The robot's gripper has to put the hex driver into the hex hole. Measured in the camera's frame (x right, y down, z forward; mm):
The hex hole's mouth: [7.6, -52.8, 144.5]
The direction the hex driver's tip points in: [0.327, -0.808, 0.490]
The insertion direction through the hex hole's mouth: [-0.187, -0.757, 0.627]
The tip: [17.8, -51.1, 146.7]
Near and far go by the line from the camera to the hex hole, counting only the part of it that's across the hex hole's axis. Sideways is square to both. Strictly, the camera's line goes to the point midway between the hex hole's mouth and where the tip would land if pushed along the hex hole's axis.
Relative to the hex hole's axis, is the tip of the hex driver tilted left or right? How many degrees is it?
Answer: 30 deg right
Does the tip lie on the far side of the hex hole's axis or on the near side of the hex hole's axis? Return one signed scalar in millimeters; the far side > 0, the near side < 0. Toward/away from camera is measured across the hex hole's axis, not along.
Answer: +6.8
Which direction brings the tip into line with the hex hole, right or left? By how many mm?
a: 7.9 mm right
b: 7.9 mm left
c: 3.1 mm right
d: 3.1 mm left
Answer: b
